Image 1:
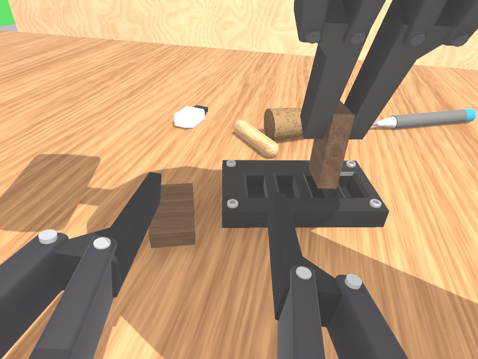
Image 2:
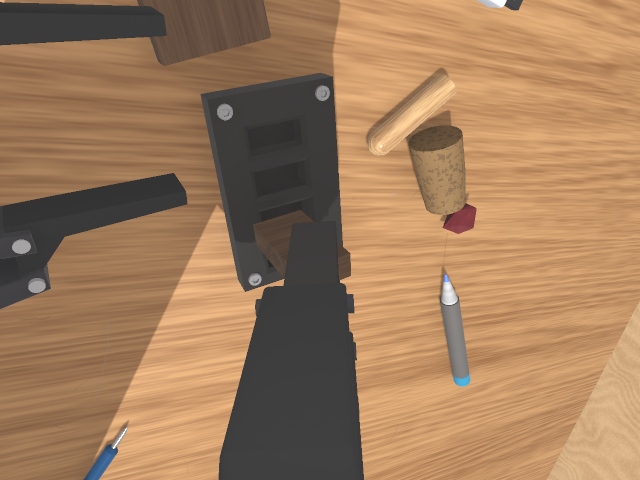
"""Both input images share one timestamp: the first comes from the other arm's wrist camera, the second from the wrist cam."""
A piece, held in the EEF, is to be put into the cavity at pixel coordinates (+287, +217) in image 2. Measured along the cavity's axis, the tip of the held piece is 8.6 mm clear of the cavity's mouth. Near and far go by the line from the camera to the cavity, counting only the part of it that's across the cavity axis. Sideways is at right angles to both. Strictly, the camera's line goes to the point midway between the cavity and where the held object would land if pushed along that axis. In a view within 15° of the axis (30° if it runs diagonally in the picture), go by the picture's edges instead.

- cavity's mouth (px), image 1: [319, 183]
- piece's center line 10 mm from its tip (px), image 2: [288, 237]
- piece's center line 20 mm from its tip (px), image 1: [328, 145]
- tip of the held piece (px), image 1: [321, 178]
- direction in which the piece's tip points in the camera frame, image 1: [-0.05, 0.86, 0.51]
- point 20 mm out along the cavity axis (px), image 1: [325, 153]
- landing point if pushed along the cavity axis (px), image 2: [271, 218]
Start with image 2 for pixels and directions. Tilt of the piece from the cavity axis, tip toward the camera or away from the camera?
toward
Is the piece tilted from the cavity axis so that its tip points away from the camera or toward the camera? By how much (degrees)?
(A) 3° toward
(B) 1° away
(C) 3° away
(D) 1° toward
A
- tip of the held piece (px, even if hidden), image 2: [278, 226]
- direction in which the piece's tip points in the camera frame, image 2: [-0.47, -0.43, 0.77]
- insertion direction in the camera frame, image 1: [-0.03, 0.83, 0.56]
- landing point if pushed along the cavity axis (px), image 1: [319, 191]
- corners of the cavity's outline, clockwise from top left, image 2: [261, 213], [309, 200], [311, 222], [264, 235]
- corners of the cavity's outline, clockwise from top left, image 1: [305, 173], [323, 173], [334, 195], [314, 195]
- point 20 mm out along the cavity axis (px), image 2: [305, 237]
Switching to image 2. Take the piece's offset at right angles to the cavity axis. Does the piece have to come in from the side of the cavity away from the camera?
No
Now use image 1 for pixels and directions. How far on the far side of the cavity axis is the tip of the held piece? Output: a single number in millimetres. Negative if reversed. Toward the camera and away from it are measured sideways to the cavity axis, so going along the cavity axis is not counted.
-8
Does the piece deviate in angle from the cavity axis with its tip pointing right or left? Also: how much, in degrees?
0°
